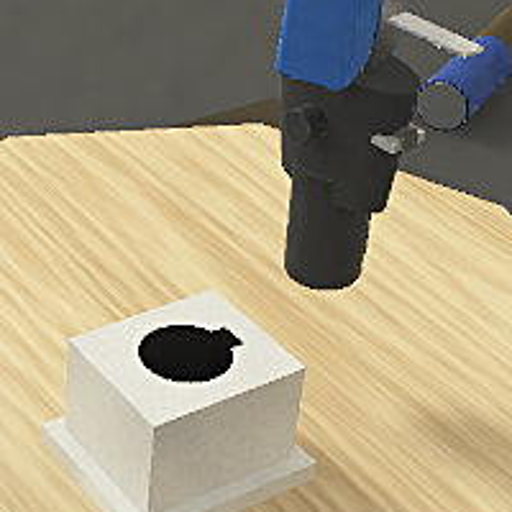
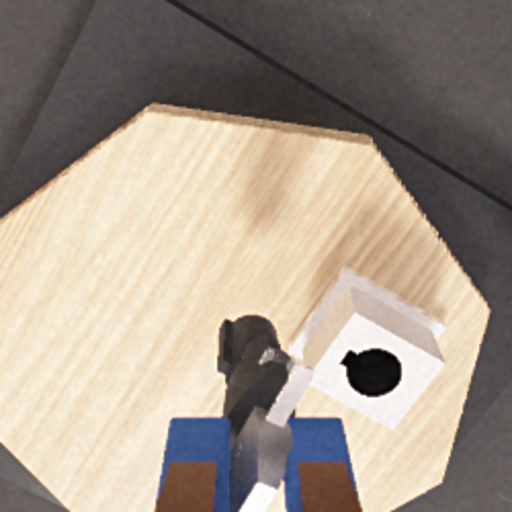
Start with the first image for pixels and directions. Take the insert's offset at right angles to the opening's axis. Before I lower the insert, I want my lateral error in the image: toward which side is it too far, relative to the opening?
The right.
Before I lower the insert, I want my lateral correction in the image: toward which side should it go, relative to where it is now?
The left.
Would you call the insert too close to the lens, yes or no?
No
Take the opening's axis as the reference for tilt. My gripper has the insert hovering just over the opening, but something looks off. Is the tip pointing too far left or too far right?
Too far right.
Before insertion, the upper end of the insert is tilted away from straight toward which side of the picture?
Left
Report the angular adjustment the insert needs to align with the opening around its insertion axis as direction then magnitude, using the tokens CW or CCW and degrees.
CW 5
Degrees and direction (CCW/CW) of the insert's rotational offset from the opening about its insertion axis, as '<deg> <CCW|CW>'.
5 CCW
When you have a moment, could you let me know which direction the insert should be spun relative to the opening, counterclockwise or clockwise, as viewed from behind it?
Clockwise
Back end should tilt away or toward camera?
away
